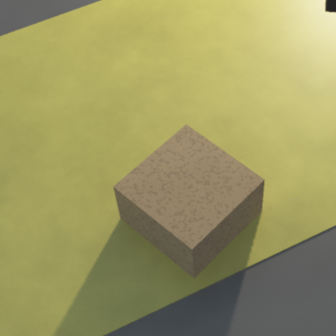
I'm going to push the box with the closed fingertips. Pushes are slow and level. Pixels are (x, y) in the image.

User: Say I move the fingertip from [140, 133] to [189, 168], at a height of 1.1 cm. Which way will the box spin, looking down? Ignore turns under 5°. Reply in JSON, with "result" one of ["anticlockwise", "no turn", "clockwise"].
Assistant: {"result": "clockwise"}
